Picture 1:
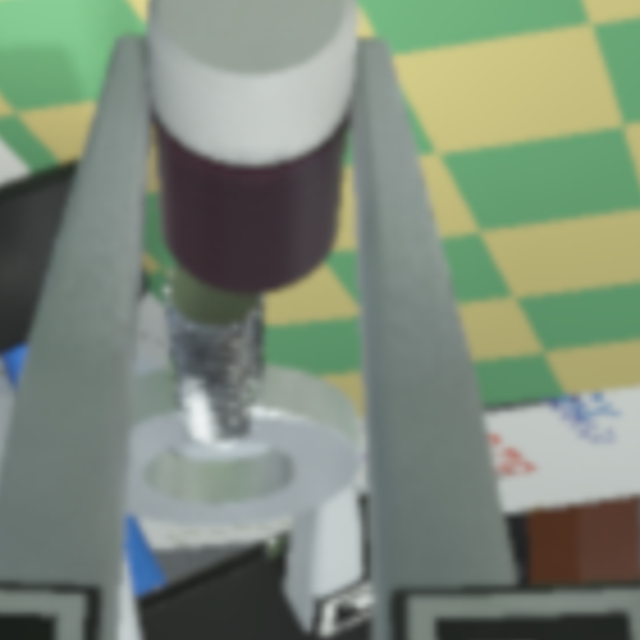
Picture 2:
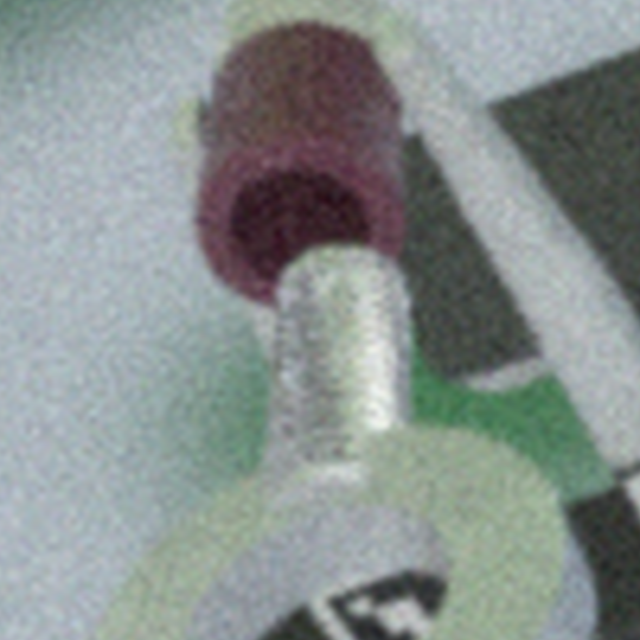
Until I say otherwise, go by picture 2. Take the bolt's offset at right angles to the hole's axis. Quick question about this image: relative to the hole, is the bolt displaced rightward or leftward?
It's displaced rightward.
